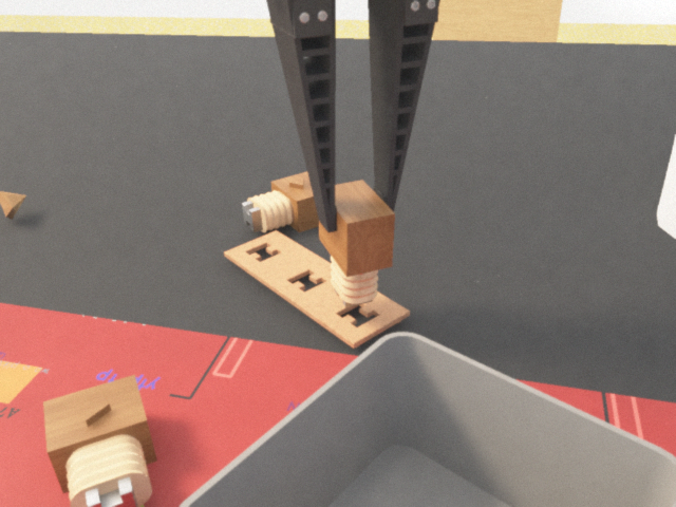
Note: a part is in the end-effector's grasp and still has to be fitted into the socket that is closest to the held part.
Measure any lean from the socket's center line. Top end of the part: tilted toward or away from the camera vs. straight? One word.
toward
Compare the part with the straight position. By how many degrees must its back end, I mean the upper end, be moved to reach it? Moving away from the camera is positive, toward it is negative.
+2°
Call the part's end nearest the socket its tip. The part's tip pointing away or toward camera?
away
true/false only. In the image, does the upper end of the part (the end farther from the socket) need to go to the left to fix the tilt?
true
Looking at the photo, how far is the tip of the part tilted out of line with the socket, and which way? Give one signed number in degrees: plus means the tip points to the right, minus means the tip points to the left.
-2°
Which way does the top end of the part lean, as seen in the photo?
Right
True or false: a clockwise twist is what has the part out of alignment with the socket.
True
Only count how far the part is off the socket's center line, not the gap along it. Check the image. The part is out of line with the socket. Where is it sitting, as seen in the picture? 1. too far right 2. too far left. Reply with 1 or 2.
2
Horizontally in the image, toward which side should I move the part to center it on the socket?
The right.
